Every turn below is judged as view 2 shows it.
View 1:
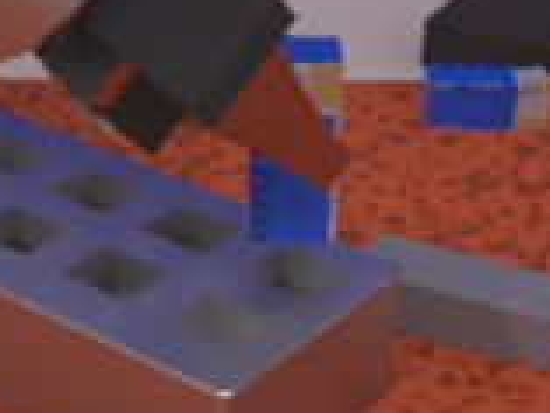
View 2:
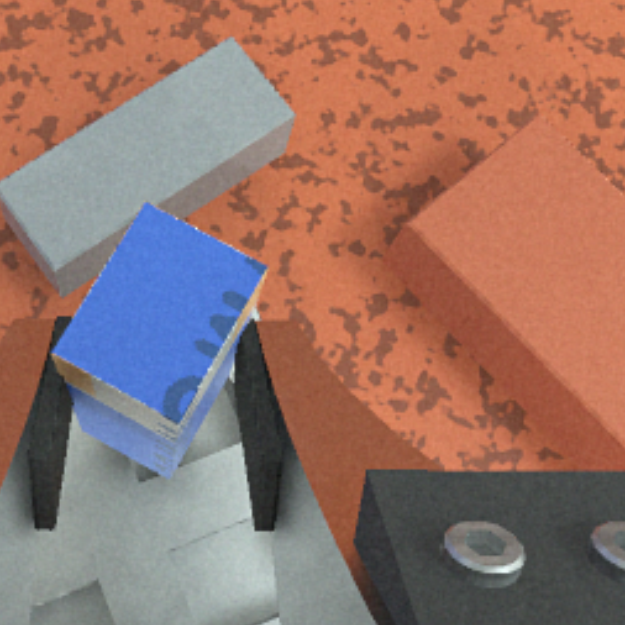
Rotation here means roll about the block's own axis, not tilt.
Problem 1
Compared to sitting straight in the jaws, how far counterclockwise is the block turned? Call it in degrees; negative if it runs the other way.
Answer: -29
